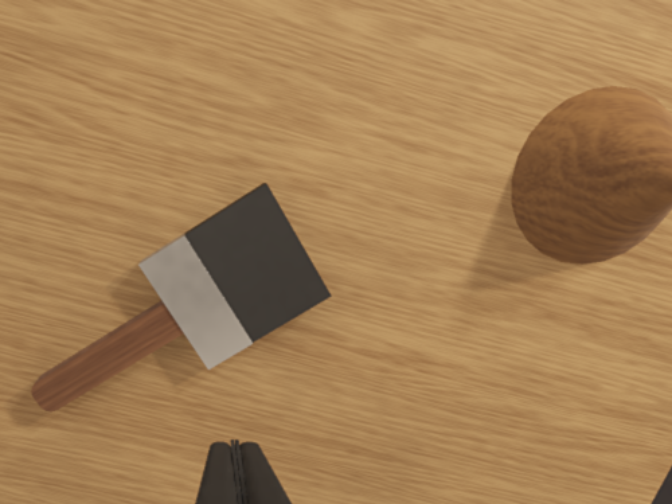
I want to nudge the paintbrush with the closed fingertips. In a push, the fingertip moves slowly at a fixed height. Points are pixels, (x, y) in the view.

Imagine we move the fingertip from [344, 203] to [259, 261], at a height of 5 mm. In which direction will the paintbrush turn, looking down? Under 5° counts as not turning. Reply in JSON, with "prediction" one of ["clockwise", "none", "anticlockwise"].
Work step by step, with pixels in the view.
In the view, it goes mostly left.
The center of mass is at [193, 304].
The push's line passes through the center of mass.
Pushing left, through the center of mass, slides it with almost no turn.
Answer: {"prediction": "none"}
